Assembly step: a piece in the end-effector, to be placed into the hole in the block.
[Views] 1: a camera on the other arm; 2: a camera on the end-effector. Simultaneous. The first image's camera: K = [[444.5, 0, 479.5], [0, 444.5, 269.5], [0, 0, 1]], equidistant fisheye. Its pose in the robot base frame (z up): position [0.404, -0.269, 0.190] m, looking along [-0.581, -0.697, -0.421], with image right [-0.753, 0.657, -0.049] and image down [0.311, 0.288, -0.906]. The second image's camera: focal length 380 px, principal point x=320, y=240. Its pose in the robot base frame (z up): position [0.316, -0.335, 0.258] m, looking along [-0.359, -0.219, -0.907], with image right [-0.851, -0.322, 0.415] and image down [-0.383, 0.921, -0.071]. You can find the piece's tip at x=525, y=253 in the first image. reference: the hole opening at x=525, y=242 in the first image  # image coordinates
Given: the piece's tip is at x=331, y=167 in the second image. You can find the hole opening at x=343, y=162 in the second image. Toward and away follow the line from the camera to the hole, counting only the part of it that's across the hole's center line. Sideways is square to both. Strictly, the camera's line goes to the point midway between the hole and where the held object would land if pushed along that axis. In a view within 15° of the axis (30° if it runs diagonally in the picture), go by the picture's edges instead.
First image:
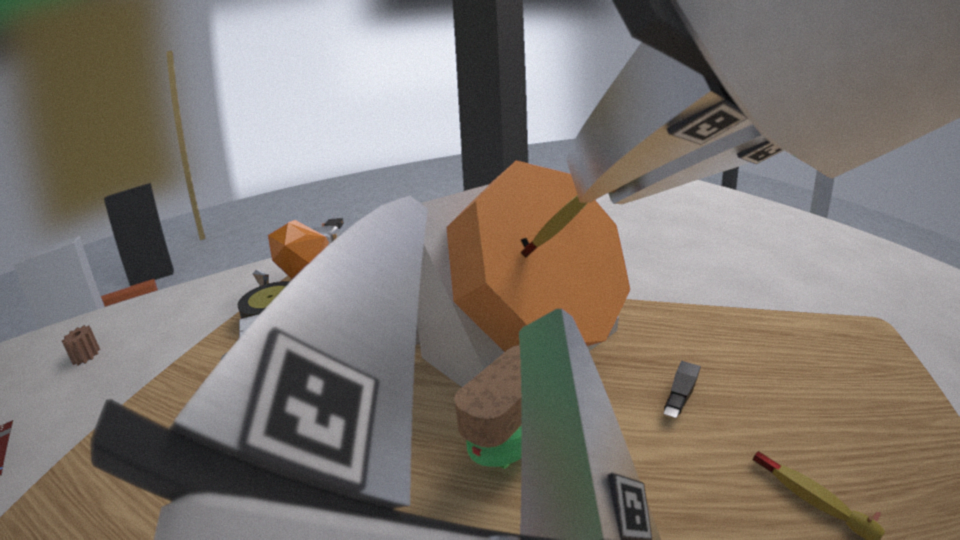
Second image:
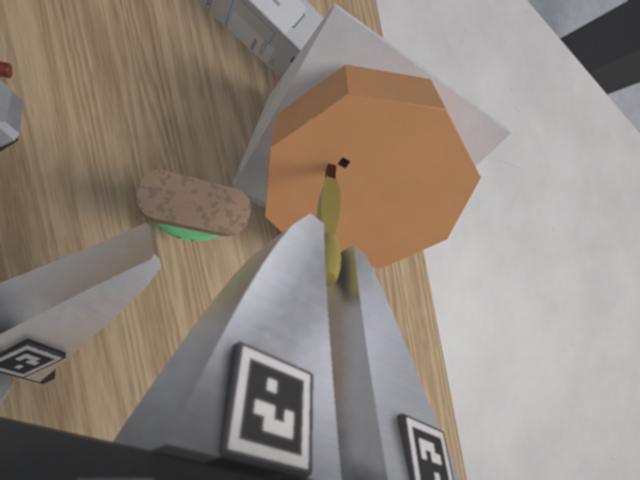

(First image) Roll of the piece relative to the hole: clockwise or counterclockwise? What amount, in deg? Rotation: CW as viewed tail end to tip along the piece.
Hard to tell from this view: probably between 4° counterclockwise and 32° counterclockwise. I'd look again from closer, or from another side.
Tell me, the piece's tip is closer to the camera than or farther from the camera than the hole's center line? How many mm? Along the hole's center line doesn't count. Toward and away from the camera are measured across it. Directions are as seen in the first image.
closer, 4.3 mm
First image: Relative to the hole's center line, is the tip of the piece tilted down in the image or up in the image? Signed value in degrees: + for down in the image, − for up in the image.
7
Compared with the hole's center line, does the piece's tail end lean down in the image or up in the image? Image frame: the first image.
up
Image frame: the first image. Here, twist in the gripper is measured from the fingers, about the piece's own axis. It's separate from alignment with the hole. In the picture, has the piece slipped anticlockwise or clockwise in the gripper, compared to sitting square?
anticlockwise
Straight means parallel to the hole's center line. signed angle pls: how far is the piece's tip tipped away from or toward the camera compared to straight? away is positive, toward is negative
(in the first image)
+6°
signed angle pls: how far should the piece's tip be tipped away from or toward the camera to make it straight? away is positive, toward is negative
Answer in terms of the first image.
-6°
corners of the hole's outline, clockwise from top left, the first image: x=519, y=239, x=526, y=236, x=530, y=245, x=524, y=248
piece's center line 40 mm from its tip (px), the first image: x=568, y=212
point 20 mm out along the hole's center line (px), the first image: x=550, y=226
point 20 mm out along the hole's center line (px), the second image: x=345, y=189
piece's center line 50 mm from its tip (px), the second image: x=327, y=228
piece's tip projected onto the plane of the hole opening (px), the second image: x=330, y=166
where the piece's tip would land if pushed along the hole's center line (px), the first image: x=524, y=253
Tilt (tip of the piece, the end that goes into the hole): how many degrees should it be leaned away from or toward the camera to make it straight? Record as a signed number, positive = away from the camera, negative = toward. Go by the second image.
-9°
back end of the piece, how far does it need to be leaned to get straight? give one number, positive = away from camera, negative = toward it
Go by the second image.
+9°
